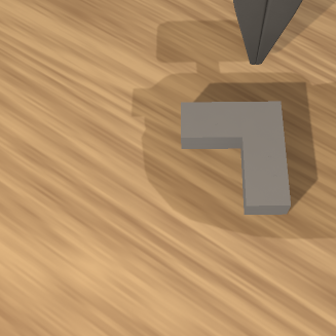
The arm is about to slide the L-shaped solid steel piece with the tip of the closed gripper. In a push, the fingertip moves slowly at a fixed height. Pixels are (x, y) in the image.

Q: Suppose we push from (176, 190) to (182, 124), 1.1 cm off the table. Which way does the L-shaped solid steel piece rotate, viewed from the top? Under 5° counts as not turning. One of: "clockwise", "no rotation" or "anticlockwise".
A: clockwise

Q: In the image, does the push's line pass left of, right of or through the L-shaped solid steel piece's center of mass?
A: Left of it

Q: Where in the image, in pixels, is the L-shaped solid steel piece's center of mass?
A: (244, 145)

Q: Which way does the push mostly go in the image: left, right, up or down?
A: up
